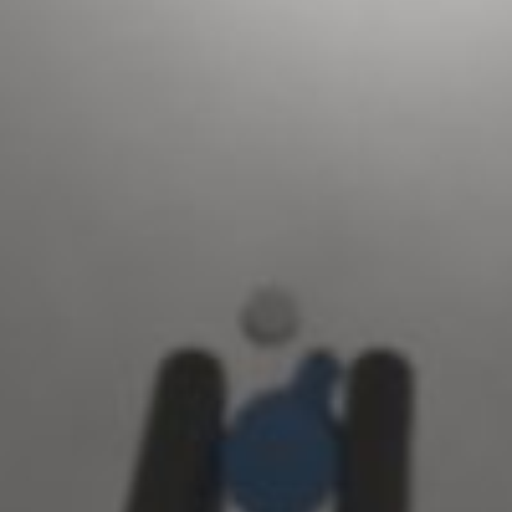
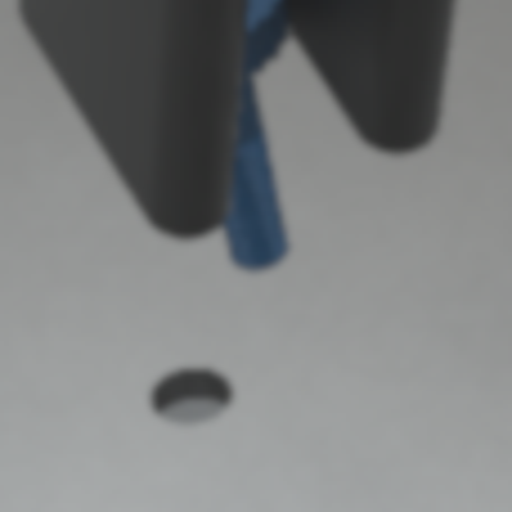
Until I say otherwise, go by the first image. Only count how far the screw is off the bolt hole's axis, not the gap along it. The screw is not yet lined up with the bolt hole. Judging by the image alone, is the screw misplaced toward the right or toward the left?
Toward the right

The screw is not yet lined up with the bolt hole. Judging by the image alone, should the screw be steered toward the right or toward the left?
Toward the left

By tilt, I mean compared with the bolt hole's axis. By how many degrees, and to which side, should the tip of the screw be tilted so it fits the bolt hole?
5° to the left
